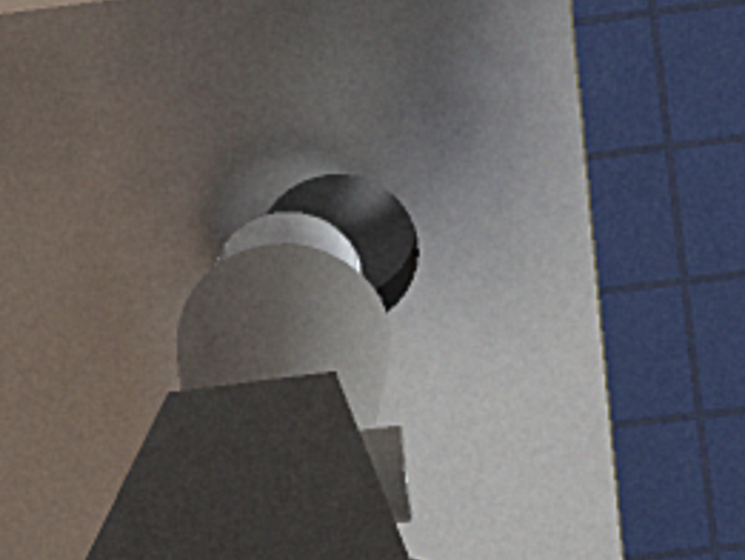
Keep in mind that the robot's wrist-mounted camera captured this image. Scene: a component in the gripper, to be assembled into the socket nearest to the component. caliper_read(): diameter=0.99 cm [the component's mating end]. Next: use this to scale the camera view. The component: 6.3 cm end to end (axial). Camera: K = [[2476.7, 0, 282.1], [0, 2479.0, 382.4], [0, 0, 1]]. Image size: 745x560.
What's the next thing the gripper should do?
Shift the component 3.1 mm to the right and 2.1 mm nearer to the camera. Then guide it straight in.

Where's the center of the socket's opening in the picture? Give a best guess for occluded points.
x=337, y=252

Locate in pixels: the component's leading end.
x=288, y=281

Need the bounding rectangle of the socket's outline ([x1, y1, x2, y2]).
[256, 174, 419, 328]

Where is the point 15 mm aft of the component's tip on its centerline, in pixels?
x=282, y=365

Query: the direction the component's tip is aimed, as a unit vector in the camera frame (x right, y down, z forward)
[0.03, -0.37, 0.93]

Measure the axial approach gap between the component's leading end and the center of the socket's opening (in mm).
0.2 mm

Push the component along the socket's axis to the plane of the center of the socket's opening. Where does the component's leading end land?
x=288, y=280
